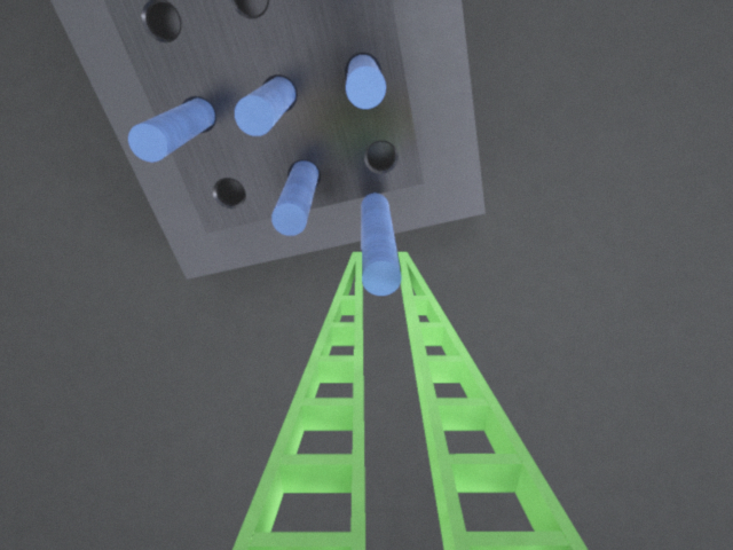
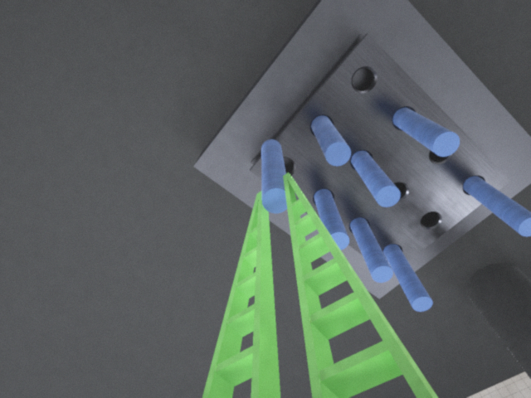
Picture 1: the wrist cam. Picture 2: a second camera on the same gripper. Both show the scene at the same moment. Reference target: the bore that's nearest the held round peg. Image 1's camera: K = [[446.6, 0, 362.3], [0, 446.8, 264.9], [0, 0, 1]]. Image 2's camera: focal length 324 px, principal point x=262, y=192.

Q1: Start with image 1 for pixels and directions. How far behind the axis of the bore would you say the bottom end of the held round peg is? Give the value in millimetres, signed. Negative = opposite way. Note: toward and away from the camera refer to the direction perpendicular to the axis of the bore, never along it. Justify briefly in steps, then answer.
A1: Image 1: tip at x=374, y=206, bore at x=381, y=157
Image 2: tip at x=271, y=149, bore at x=284, y=167
Let g be the gap along the axis, d the offset away from image 1's camera, and s the offset to the right in image 1
s ≈ -5.9 mm
In image 1 it looks 19.2 mm out along the axis: 0.26 g + 0.97 d + 0.06 s = 19.2
In image 2 it looks -11.7 mm out along the axis: 0.37 g - 0.73 d + 0.58 s = -11.7
Solving: g = 11.4 mm, d = 17.1 mm
Final answer: +17.1
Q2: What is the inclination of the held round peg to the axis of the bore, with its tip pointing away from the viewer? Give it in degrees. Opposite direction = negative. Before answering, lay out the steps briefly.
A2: Tip at x=374, y=206
50 mm back along its center line: x=379, y=257
If it were straight, that would be at x=380, y=261
The difference has a component of 3.4 px toward the viewer
At about 2.74 px/mm, that's 3.4 / 2.74 = 1.2 mm
Its back end leans asin(1.2 / 50) = 1° that way, so its tip points away from the viewer
Final answer: +1
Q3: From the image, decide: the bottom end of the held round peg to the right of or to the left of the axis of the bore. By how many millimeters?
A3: 5.9 mm left
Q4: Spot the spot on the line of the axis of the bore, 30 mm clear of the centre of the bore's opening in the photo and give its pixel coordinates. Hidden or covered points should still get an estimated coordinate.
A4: x=385, y=178
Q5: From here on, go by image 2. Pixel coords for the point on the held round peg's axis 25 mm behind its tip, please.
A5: x=272, y=165
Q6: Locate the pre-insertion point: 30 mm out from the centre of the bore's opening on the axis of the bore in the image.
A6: x=286, y=187
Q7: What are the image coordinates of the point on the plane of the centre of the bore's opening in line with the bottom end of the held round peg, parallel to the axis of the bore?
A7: x=271, y=143
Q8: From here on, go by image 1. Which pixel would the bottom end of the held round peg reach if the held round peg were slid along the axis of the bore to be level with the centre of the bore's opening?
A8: x=373, y=197
